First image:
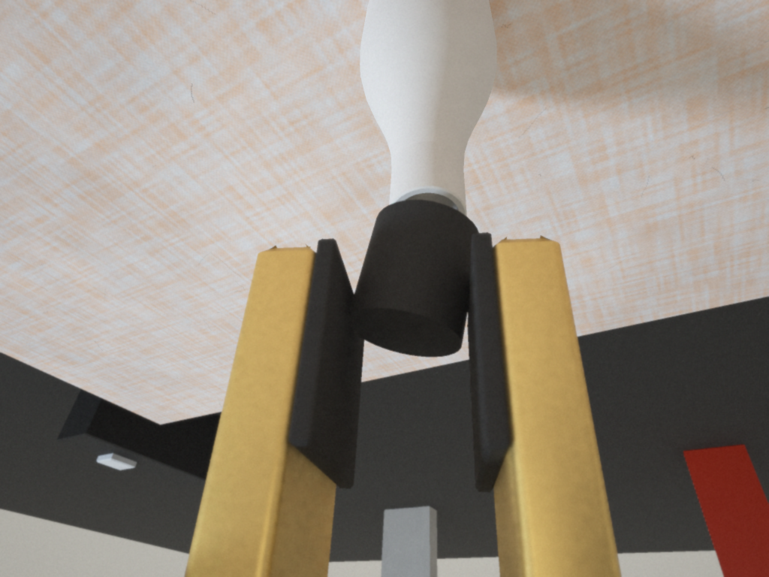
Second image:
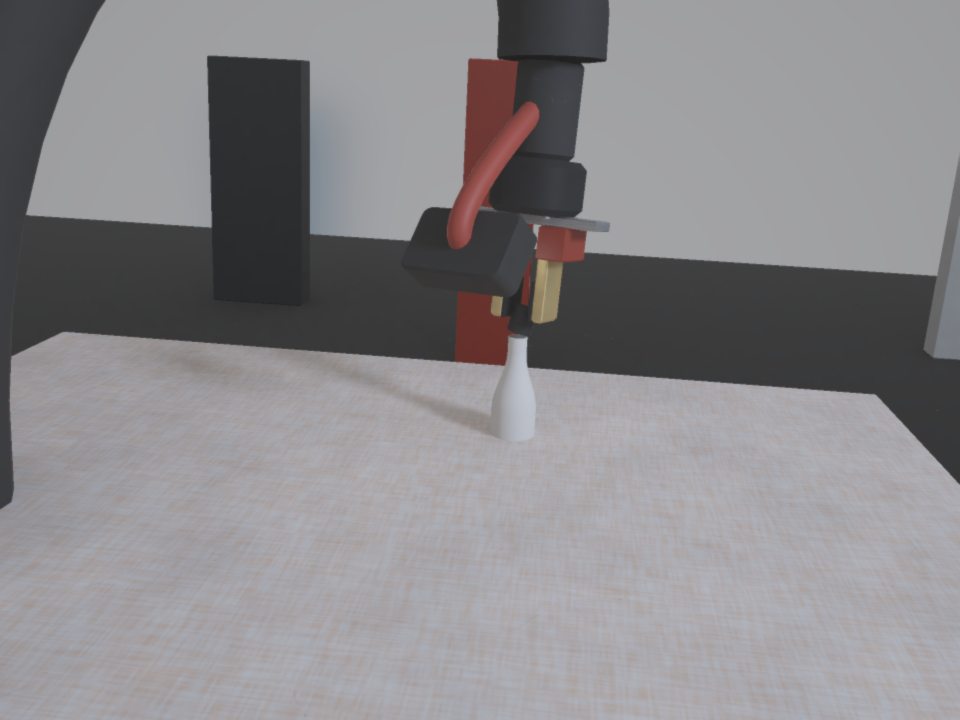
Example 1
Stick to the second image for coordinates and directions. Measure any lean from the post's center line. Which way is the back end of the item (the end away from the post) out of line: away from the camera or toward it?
Away from the camera

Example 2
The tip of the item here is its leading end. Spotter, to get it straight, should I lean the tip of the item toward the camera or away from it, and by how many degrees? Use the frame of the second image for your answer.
Away from the camera, 3.9°

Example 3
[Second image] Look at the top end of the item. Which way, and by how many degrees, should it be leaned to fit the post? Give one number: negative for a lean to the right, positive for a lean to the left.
+14.4°

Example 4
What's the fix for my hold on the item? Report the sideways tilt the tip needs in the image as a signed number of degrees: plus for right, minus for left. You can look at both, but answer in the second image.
14.4°

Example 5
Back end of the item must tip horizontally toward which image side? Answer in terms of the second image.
Left
